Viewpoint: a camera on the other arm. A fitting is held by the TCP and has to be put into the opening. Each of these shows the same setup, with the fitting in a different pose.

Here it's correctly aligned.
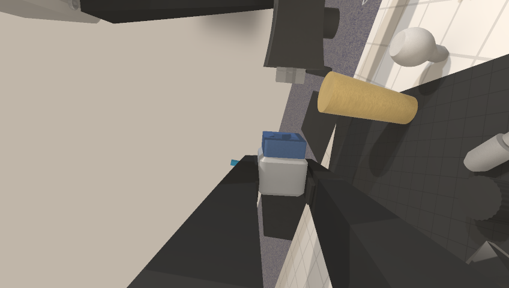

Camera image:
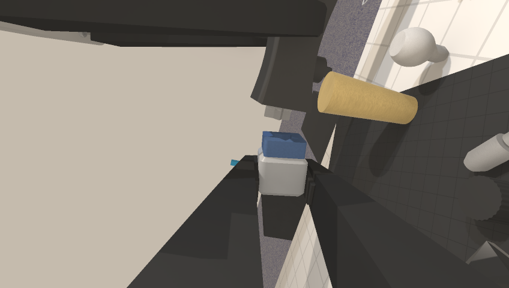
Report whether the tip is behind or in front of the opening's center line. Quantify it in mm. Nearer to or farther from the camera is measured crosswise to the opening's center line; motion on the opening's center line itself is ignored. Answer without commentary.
3.6 mm behind
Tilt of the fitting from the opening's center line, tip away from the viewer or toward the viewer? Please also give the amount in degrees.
1.3° toward
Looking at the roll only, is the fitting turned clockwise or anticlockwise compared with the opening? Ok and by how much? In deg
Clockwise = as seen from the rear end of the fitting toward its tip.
10.0° anticlockwise
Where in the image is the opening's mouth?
[283, 136]

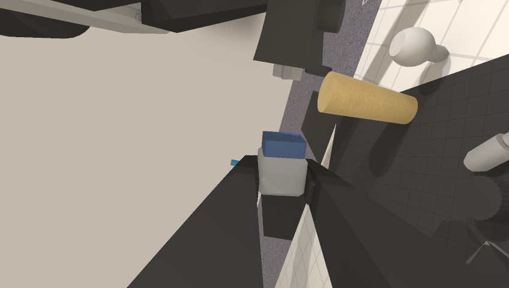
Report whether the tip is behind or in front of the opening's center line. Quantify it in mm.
2.8 mm in front
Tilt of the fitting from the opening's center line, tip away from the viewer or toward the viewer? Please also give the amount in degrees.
8.3° away
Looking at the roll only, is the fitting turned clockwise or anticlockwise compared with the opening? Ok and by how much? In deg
25.6° clockwise
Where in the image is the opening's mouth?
[283, 136]

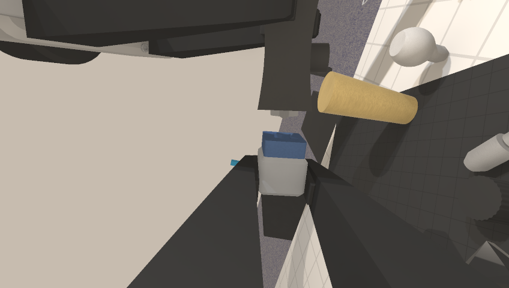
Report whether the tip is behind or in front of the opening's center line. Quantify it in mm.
2.2 mm behind
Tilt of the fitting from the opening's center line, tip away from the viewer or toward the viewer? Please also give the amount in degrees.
11.3° away
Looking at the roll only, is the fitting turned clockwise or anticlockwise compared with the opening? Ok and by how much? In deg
7.6° clockwise
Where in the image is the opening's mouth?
[283, 136]

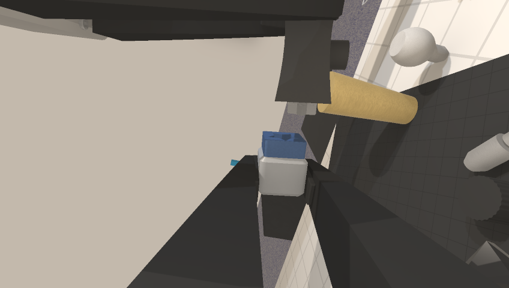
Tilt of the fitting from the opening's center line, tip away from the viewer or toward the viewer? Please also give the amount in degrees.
1.0° away
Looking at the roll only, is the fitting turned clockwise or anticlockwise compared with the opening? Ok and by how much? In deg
11.9° clockwise
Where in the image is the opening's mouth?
[283, 136]

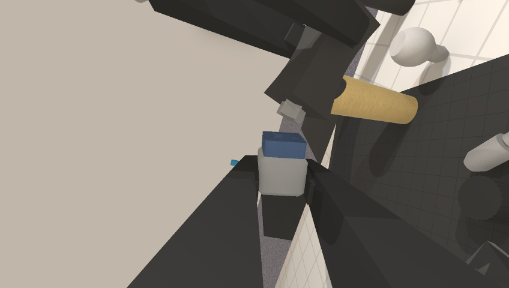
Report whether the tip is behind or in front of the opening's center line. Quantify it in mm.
1.3 mm behind
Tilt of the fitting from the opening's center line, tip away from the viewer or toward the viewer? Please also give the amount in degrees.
20.3° toward
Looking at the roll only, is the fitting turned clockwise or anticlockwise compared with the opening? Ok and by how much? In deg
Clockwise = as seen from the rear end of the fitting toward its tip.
20.5° anticlockwise
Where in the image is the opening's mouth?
[283, 136]

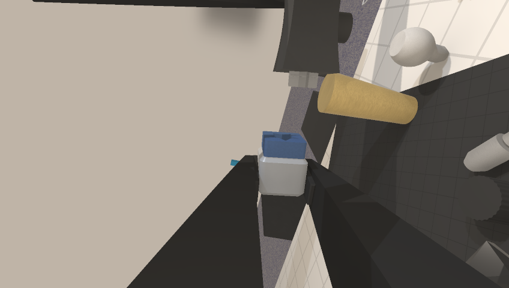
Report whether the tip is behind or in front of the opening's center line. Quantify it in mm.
1.2 mm in front
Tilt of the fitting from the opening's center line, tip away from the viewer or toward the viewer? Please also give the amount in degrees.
2.1° toward
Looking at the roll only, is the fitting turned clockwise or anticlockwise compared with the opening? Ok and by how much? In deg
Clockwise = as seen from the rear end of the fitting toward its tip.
2.3° anticlockwise
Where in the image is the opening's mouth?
[283, 136]
